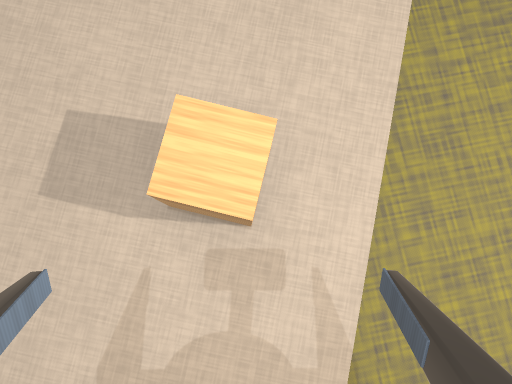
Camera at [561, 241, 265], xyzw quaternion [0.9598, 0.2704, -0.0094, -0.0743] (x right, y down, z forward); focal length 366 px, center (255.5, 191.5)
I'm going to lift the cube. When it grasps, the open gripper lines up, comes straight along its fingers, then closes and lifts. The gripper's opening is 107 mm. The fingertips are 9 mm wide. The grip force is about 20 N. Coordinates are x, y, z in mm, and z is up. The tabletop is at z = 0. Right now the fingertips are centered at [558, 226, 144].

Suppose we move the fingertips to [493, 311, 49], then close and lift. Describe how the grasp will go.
It slips out as the fingers close.
